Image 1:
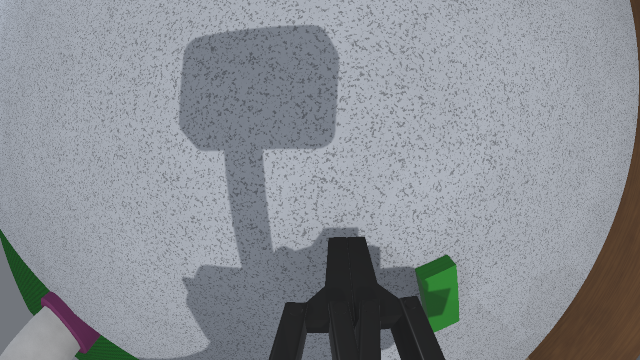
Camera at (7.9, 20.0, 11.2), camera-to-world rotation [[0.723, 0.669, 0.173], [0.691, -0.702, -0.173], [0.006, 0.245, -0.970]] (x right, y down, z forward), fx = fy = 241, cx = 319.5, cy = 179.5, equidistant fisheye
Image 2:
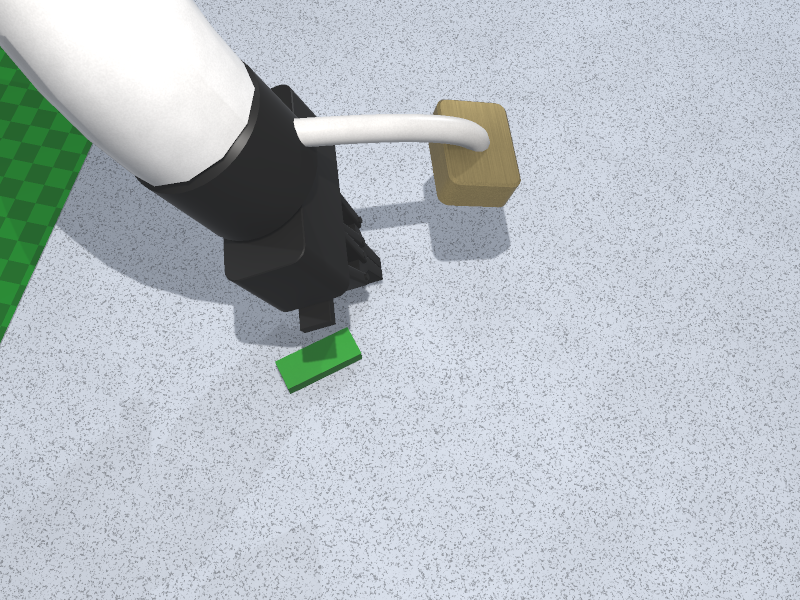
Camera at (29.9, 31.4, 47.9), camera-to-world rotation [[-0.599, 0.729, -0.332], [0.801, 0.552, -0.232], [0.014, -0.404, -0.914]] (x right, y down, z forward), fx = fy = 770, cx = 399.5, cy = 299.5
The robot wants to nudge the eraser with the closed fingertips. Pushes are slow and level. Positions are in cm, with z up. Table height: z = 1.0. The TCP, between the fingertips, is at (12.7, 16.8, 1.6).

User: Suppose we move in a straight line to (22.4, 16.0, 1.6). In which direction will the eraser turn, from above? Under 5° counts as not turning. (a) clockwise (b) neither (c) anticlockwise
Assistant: c
